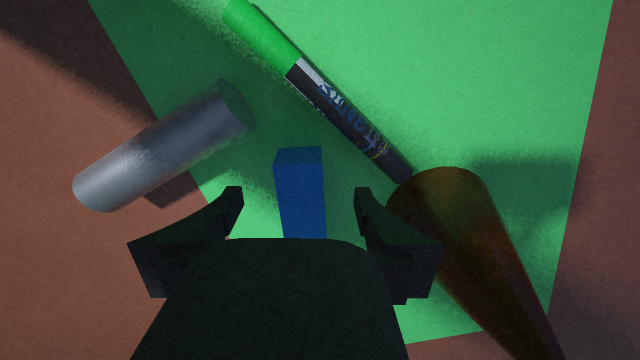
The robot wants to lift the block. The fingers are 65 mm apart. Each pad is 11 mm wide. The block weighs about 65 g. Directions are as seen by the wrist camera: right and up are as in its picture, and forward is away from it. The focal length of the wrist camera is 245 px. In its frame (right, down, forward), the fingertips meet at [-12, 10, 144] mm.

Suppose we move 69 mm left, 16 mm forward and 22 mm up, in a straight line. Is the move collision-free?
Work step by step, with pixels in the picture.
Path of the gripper's tip: [298, 196] to [195, 160]
Height above the table: 36 mm to 11 mm
After 19 mm, a finger hits the block at [324, 194].
Answer: No
